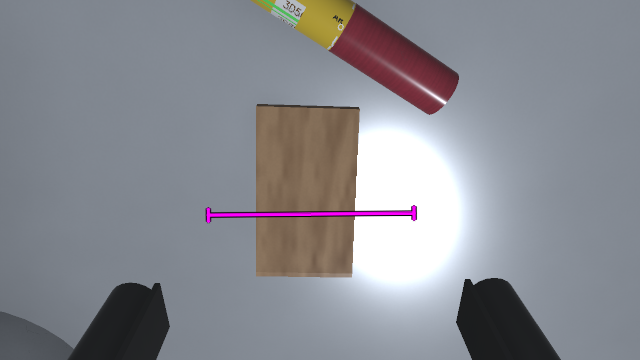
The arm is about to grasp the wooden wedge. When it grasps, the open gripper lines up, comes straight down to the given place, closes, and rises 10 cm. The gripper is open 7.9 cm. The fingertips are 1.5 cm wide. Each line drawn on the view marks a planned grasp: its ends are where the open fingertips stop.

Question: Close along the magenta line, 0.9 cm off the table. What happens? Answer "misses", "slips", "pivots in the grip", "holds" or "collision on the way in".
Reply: holds
